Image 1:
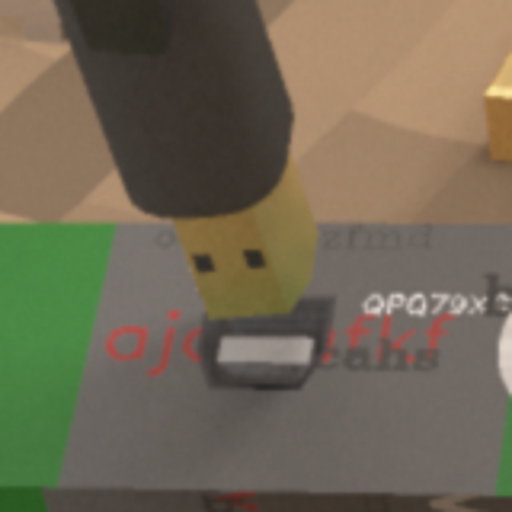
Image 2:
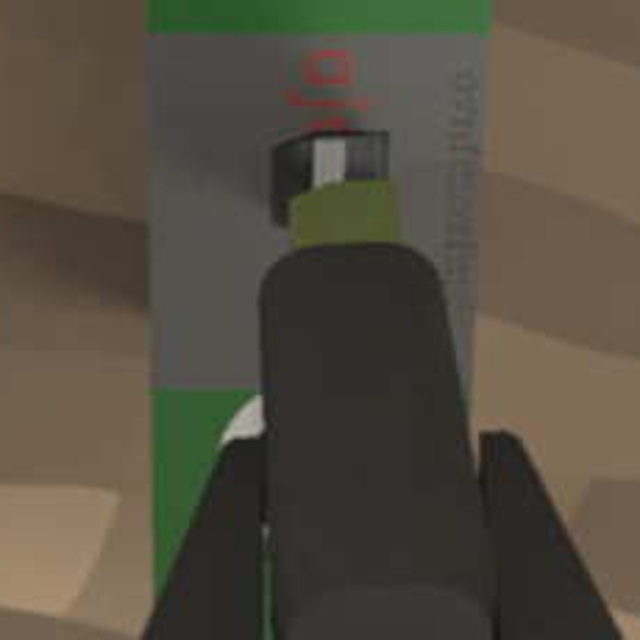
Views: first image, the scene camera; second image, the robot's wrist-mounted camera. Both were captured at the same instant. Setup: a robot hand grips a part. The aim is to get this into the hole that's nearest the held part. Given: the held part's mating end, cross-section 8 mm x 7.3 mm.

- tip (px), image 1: (256, 278)
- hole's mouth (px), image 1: (263, 342)
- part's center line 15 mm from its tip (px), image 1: (200, 124)
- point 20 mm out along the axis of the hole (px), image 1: (214, 142)
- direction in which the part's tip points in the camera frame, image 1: [0.27, 0.73, 0.63]
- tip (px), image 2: (342, 231)
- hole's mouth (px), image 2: (329, 185)
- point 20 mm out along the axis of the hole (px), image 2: (336, 345)
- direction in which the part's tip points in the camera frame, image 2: [-0.05, -0.30, 0.95]
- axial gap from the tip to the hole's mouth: 6 mm
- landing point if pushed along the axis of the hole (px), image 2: (339, 190)
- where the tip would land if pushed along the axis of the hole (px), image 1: (269, 333)
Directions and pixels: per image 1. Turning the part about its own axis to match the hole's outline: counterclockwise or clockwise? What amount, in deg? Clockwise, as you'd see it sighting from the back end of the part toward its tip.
clockwise, 2°
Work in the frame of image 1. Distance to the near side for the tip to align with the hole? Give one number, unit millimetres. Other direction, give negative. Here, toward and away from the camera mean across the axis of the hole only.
1
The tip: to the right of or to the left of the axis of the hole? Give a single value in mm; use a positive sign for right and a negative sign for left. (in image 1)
1
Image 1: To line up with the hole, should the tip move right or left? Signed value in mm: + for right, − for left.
-1
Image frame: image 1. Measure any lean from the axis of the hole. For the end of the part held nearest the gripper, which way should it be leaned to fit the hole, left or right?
right
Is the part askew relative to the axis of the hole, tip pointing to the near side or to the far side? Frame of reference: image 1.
near side
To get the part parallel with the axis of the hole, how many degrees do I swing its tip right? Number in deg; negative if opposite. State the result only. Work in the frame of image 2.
1
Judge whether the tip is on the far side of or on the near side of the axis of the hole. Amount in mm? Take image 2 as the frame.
0 mm
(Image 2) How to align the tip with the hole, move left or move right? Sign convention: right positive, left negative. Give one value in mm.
-1
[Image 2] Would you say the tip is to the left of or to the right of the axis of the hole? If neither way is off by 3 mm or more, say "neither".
neither
